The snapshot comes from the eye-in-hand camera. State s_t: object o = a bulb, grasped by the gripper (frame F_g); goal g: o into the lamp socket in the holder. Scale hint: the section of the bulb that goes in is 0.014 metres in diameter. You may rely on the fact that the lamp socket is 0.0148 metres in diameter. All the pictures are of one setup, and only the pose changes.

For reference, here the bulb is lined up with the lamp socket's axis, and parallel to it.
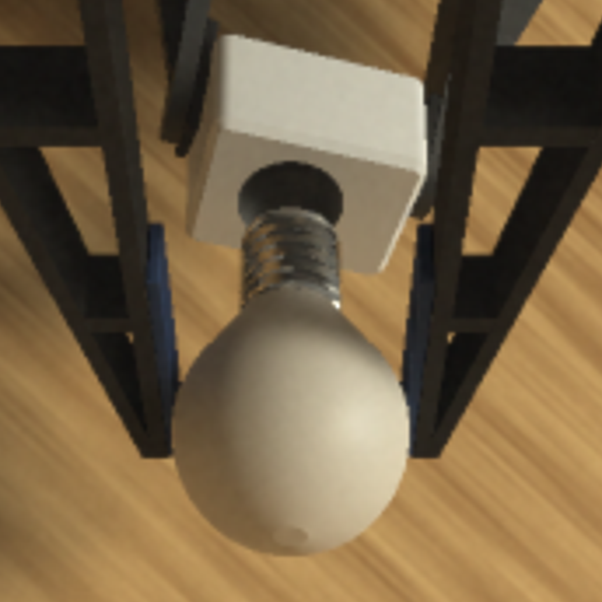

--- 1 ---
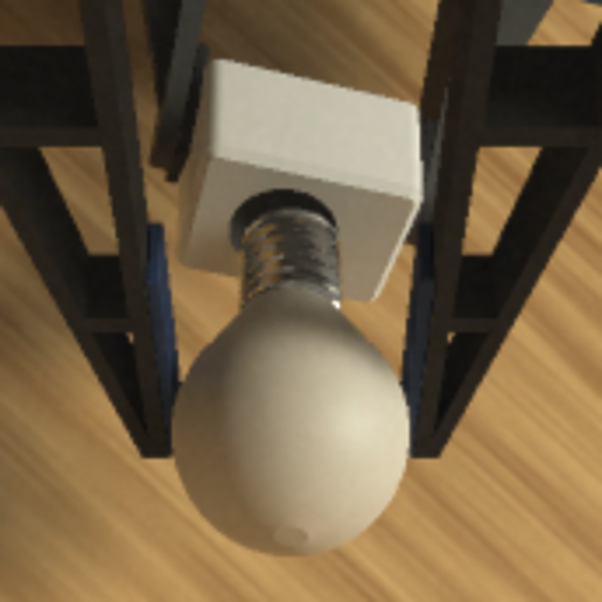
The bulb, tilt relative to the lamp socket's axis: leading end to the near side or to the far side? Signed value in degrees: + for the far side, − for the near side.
0
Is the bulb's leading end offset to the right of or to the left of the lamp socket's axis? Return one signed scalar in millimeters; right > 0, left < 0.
1.0

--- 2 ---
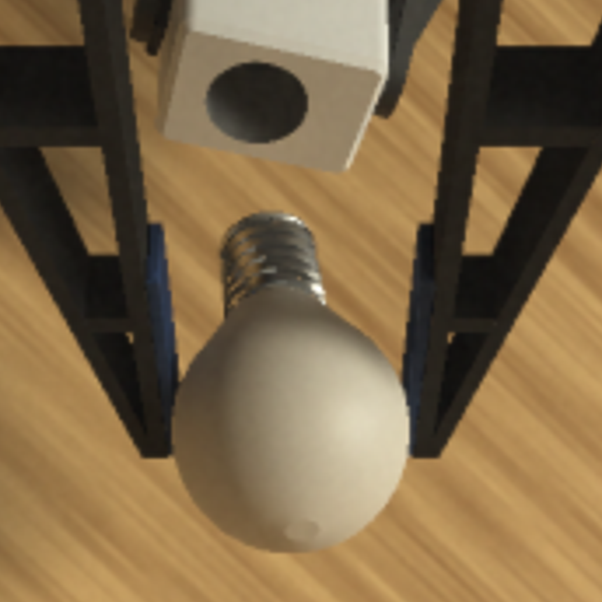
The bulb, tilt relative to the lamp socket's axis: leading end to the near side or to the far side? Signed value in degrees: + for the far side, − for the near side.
7
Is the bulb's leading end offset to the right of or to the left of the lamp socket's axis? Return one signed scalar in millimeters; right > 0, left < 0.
1.6

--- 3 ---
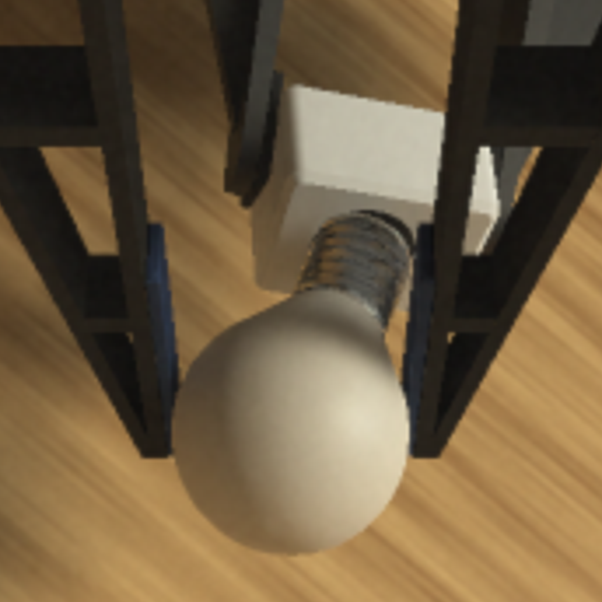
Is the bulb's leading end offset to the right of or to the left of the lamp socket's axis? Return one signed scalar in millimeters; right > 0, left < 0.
0.4

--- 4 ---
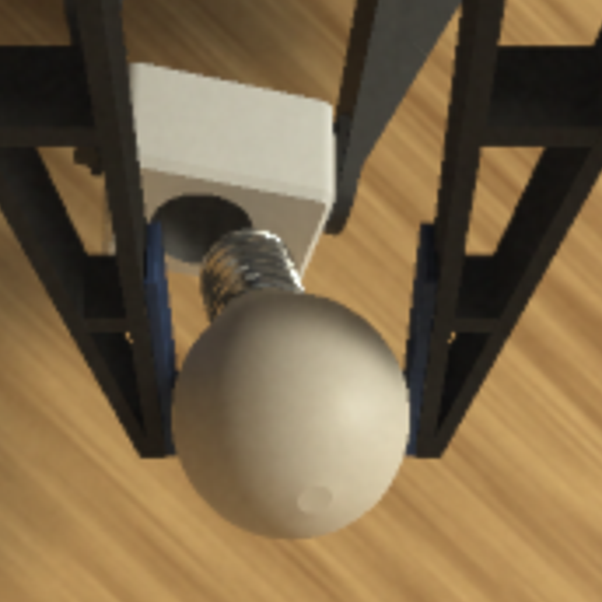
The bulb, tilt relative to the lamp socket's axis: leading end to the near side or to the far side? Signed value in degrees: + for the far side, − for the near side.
19
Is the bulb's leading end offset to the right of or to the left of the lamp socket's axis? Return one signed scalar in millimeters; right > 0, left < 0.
6.3

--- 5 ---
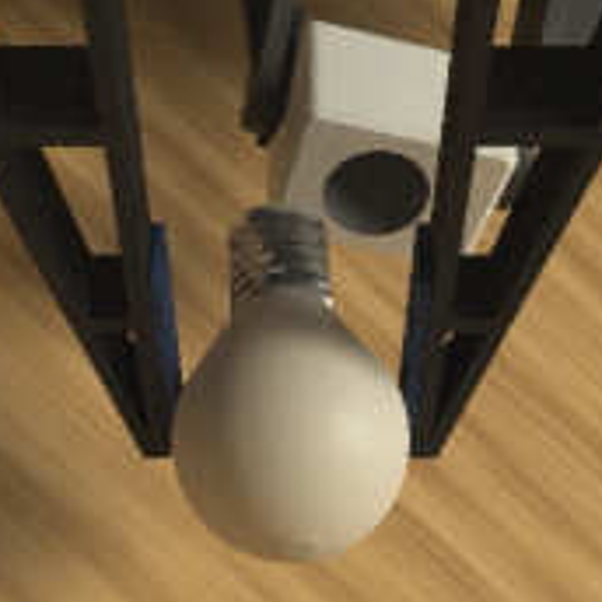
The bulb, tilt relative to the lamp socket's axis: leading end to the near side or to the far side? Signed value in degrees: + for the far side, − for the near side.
-5
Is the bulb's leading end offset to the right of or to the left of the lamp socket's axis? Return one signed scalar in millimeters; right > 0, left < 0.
-13.5

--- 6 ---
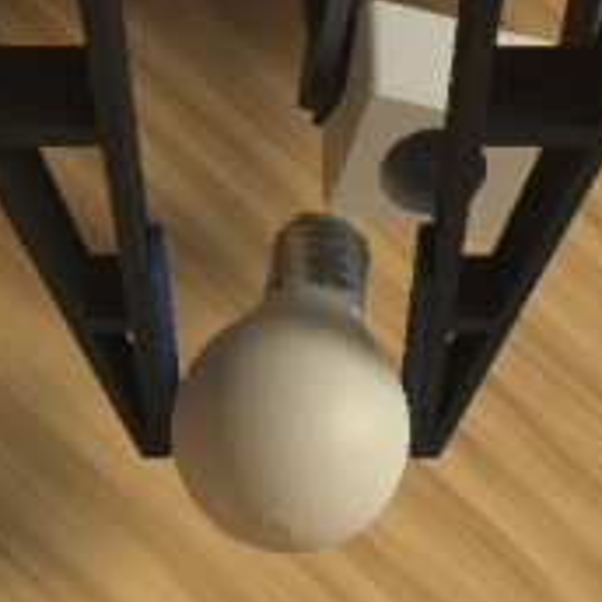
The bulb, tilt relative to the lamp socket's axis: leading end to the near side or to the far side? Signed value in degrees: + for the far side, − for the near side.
3
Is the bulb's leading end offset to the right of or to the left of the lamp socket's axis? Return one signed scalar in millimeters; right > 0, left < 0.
-15.5

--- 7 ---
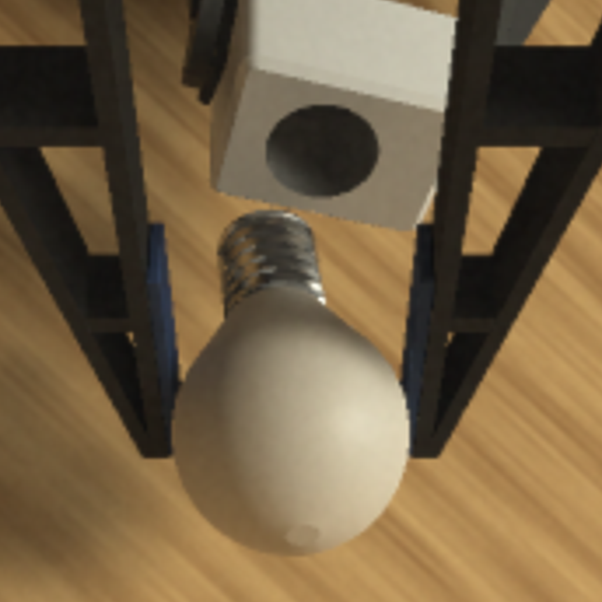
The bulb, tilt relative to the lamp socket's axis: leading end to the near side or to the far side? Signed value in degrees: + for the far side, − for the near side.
0
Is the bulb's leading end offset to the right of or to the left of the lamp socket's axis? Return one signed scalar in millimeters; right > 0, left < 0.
-7.5
